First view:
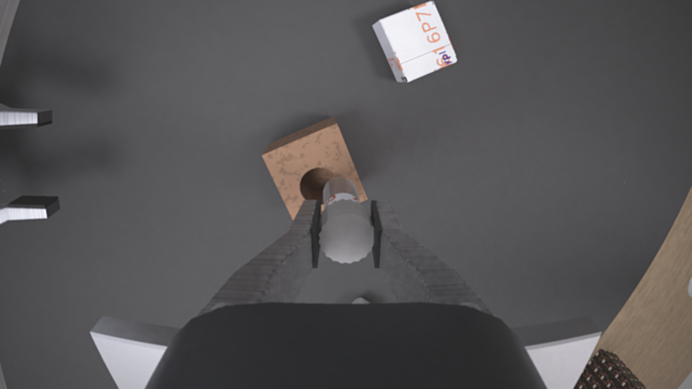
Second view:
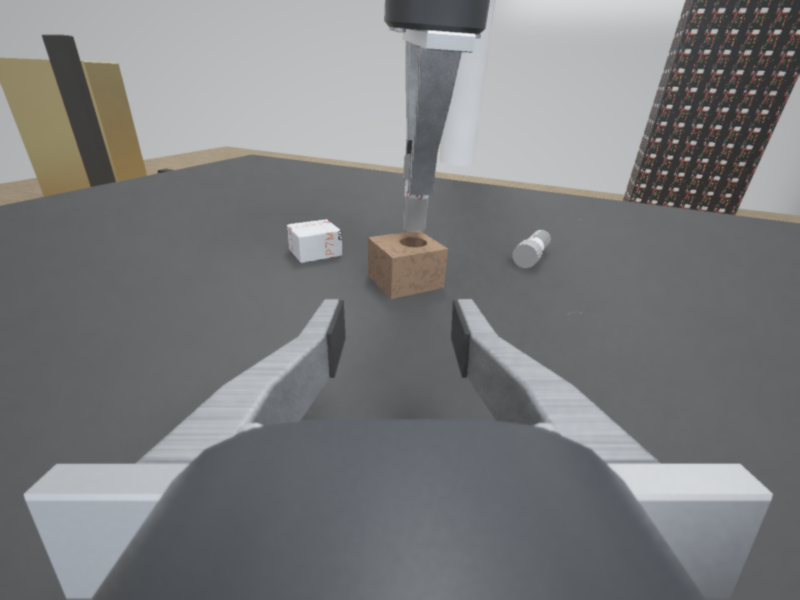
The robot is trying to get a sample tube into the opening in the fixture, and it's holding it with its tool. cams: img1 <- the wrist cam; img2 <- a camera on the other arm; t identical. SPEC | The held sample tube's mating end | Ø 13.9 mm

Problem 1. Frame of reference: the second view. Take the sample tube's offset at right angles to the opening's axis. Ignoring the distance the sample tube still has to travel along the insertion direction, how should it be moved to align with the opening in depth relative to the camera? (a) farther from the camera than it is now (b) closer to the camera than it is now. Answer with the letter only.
b
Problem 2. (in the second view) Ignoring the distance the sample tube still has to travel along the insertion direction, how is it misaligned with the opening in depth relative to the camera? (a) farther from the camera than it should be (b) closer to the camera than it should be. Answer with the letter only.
a
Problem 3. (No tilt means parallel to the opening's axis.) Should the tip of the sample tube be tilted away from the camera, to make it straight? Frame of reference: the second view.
No
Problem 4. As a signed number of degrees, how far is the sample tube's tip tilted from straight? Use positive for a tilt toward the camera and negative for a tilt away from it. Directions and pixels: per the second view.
-1.9°
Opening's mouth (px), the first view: [319, 186]
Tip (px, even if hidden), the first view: [340, 191]
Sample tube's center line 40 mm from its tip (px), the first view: [346, 234]
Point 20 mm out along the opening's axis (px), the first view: [320, 202]
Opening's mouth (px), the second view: [413, 242]
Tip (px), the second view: [413, 229]
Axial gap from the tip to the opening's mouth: 4.7 mm
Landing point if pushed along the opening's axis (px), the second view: [413, 237]
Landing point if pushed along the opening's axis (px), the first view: [339, 188]
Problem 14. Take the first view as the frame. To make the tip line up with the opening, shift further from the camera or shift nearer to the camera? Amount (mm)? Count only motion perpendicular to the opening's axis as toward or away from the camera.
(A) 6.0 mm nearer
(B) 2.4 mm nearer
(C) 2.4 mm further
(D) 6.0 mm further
B
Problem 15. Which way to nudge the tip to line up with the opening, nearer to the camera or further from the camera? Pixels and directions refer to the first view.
Nearer
